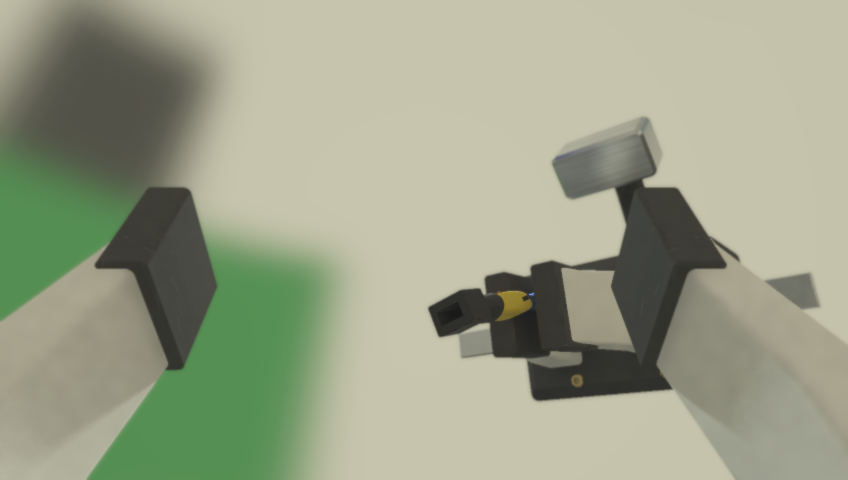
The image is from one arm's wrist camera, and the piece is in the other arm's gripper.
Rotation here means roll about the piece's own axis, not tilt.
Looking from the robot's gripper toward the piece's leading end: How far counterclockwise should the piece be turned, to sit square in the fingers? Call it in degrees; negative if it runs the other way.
13
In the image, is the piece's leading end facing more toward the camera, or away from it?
Toward
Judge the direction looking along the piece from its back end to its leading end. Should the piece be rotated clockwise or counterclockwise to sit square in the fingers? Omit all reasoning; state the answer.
Counterclockwise
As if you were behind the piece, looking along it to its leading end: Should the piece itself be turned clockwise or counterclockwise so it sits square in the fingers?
Counterclockwise
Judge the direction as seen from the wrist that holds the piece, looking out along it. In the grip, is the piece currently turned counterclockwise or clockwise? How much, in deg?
13° clockwise
